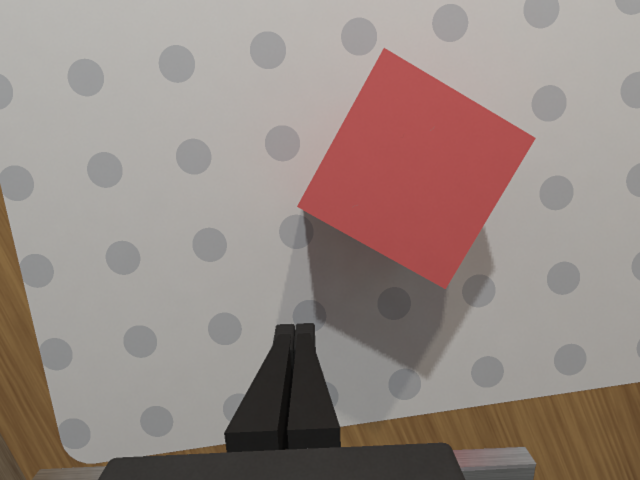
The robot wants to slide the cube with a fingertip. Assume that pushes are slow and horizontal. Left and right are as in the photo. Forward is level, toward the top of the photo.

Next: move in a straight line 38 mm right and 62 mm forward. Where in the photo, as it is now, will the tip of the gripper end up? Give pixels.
(387, 193)

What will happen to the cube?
It slides along with almost no turn.
